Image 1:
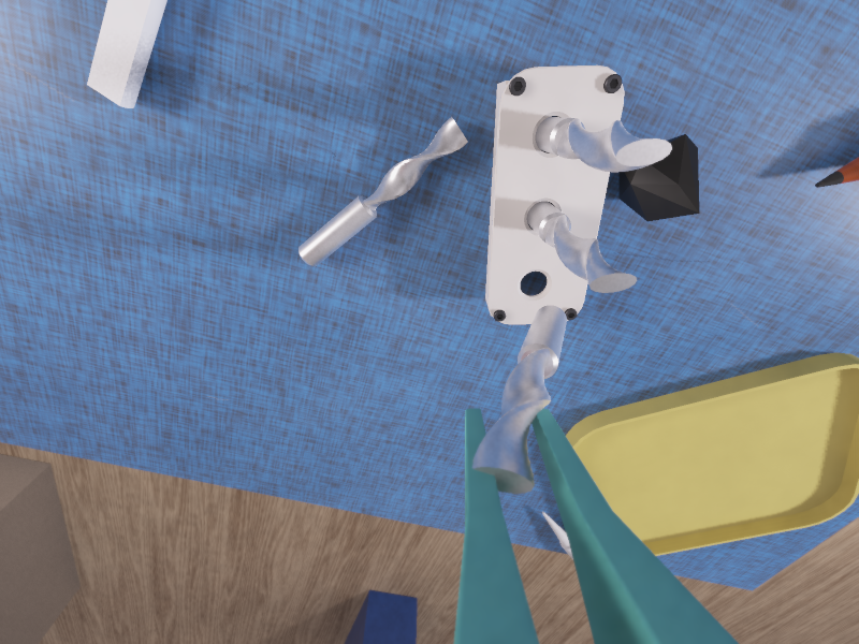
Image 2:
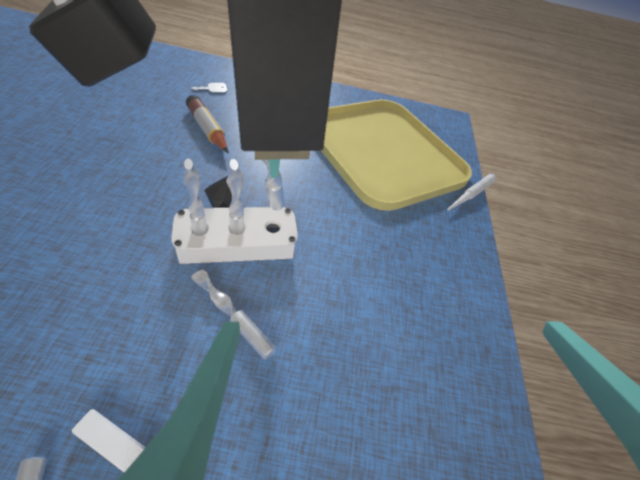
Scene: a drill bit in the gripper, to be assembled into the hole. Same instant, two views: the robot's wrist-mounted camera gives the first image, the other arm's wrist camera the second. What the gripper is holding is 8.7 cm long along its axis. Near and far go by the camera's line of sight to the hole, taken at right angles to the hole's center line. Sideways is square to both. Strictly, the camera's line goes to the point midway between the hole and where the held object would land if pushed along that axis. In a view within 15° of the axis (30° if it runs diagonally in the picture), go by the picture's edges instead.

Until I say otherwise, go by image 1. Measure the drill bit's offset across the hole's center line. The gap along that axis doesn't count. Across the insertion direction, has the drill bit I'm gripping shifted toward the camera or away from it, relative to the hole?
It has shifted away from the camera.
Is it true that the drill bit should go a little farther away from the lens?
No
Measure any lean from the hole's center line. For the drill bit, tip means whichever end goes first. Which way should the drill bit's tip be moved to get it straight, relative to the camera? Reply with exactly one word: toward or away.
toward
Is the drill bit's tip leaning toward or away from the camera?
It's leaning away from the camera.
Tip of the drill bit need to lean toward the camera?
Yes
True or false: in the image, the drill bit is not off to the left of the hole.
False
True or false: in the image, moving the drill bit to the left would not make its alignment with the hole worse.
False
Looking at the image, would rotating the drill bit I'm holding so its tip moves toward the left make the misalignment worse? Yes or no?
No
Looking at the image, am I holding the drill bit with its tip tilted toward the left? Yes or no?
No
